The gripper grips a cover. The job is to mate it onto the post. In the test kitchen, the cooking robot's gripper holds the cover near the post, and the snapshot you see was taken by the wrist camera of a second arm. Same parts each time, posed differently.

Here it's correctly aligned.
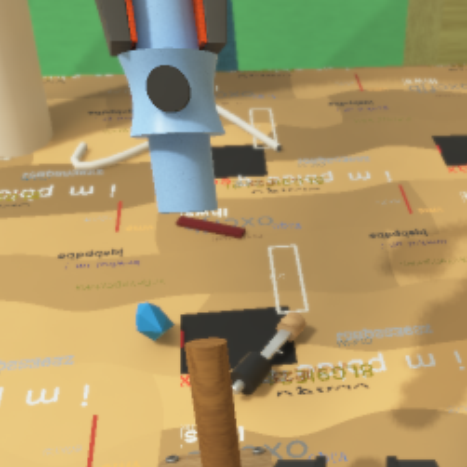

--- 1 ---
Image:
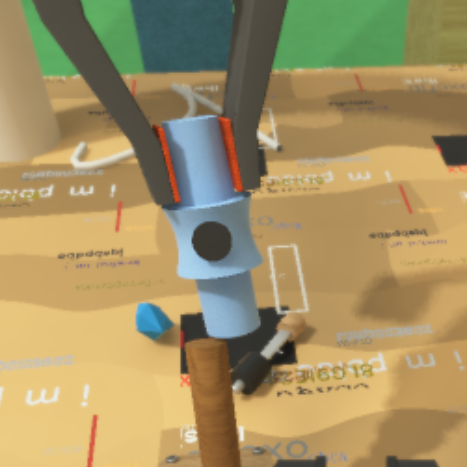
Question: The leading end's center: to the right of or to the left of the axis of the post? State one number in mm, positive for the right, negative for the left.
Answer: 9.7

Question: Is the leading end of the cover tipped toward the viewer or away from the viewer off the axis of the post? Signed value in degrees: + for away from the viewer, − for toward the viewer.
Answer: 7

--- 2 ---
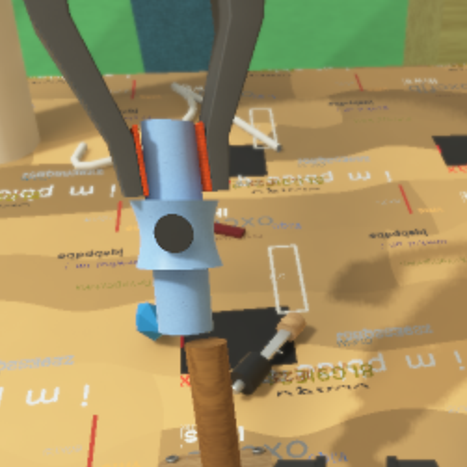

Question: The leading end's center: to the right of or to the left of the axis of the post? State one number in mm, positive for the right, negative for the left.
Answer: -5.7

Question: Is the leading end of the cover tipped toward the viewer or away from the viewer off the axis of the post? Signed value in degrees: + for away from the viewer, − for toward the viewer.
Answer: -2

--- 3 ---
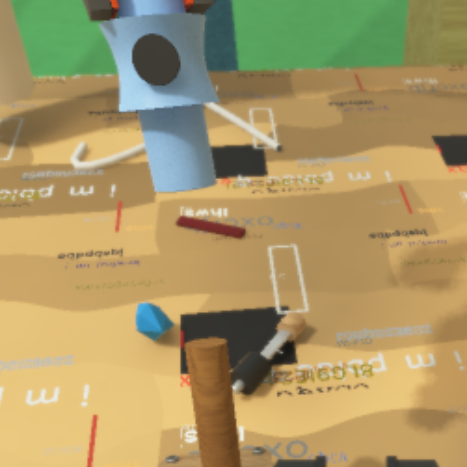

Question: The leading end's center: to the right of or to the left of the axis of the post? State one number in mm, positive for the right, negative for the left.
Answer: 0.2

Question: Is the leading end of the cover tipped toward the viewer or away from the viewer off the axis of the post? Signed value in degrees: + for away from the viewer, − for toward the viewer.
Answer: 6

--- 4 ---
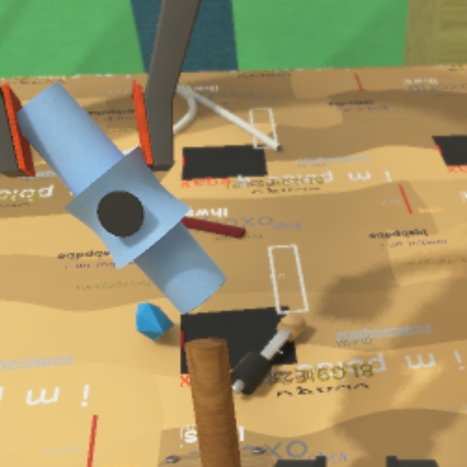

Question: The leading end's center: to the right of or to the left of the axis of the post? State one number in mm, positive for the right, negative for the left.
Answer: 1.3

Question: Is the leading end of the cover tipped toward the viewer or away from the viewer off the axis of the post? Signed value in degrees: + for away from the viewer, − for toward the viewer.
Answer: 4

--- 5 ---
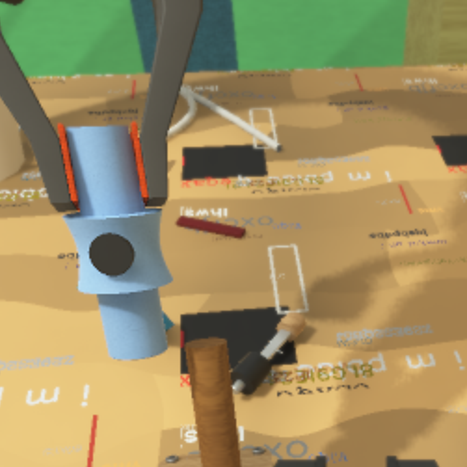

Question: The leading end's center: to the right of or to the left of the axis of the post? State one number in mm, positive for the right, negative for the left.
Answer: -20.8

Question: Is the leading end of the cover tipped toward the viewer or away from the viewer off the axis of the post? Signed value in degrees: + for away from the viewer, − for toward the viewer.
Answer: 3

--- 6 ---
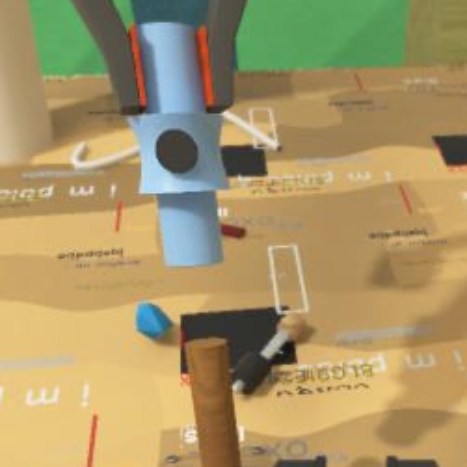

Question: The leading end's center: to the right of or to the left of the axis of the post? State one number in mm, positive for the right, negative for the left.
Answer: 0.0

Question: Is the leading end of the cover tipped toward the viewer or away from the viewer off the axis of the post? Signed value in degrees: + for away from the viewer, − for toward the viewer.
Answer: 0

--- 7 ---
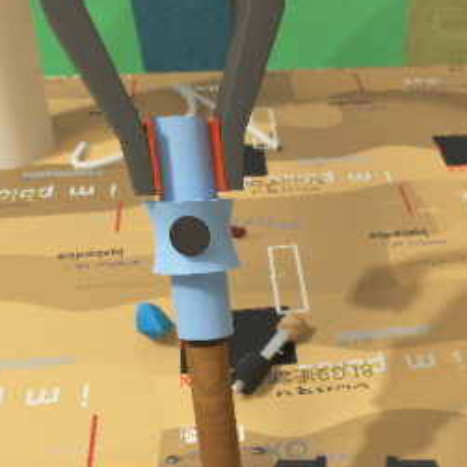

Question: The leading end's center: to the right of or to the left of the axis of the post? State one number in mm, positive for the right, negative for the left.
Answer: 0.4

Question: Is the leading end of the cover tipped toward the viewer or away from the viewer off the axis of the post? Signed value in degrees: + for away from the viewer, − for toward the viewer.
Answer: 0
